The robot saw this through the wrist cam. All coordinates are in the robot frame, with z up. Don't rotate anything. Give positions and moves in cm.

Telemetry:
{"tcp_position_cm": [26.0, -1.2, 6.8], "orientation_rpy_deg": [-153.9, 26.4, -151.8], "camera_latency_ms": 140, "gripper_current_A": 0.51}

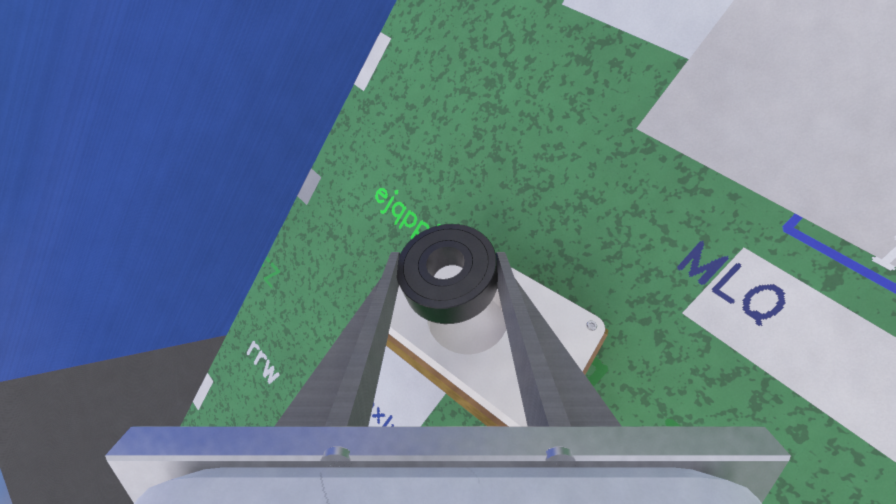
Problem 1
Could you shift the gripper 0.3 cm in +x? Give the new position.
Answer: [26.3, -1.2, 6.8]
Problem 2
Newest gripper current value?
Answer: 0.51 A
